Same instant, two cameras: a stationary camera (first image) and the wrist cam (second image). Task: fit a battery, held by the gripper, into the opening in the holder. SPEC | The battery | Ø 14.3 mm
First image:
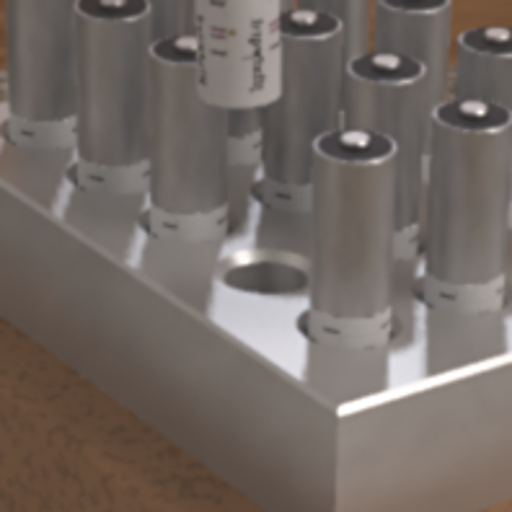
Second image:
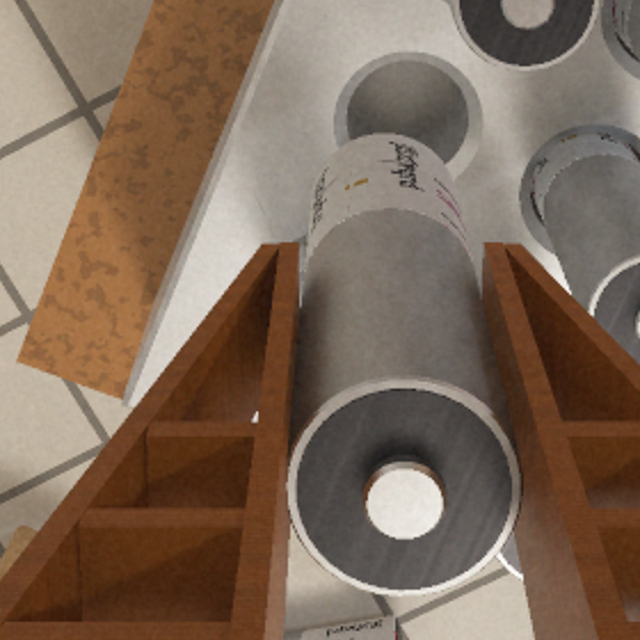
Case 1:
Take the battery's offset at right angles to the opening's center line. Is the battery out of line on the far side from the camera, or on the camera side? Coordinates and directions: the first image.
On the camera side, 1.6 mm.

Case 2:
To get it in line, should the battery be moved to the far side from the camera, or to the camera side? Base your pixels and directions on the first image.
To the far side from the camera, 1.6 mm.

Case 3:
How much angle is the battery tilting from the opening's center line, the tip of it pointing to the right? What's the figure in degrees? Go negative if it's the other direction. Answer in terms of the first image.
2

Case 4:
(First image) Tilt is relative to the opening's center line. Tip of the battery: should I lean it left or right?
Left.

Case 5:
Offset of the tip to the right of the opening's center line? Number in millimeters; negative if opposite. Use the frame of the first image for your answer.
-5.1
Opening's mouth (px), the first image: [266, 271]
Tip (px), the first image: [239, 94]
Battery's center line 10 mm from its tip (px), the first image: [238, 38]
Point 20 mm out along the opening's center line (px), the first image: [268, 167]
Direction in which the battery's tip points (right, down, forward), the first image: [0.00, 0.83, 0.55]
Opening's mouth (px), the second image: [408, 123]
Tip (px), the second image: [384, 202]
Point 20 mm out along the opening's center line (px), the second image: [417, 182]
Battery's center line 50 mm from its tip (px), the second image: [403, 491]
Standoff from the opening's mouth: 34.1 mm
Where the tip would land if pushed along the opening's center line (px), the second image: [375, 97]
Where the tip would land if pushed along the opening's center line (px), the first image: [237, 274]
